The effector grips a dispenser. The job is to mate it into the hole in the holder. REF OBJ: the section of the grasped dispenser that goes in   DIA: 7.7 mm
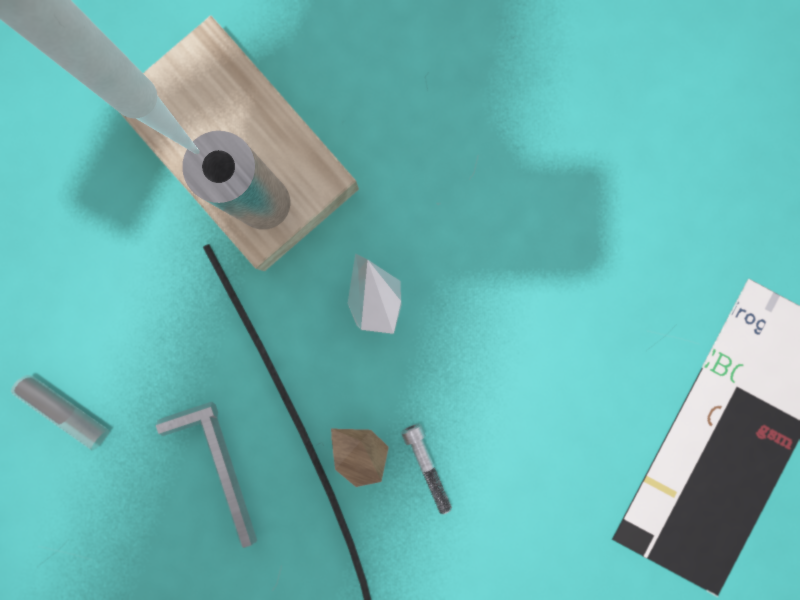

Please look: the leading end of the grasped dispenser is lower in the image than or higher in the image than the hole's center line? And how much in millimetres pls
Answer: Higher, 1.7 mm
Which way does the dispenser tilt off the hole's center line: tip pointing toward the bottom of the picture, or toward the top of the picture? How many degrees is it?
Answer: Down, 1°
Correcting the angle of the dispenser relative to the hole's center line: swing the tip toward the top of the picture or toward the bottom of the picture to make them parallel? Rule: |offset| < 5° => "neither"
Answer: neither
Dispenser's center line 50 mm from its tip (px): [106, 70]
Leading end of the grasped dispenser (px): [196, 151]
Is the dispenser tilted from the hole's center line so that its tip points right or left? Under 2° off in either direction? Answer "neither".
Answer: neither
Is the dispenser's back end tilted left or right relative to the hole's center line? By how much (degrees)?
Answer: Right, 1°
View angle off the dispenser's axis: 25°
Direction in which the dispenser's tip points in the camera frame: [-0.02, 0.04, 1.00]
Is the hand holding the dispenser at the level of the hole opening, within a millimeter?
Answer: No
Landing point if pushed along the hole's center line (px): [208, 161]
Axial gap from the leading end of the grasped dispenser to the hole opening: 9.9 mm
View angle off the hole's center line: 22°
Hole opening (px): [218, 166]
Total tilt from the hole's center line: 2°
